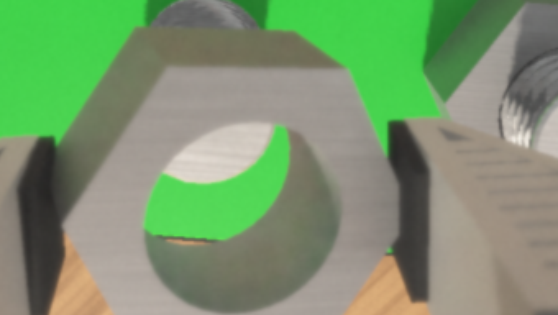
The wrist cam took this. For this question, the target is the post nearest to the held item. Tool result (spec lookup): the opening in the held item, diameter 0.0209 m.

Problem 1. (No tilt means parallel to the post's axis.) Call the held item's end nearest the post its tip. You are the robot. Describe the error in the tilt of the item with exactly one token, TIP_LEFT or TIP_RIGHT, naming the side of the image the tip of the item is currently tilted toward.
TIP_LEFT
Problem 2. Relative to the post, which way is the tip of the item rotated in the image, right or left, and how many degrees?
Left, 14 degrees
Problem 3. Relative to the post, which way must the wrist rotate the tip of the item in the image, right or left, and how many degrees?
Right, 14 degrees
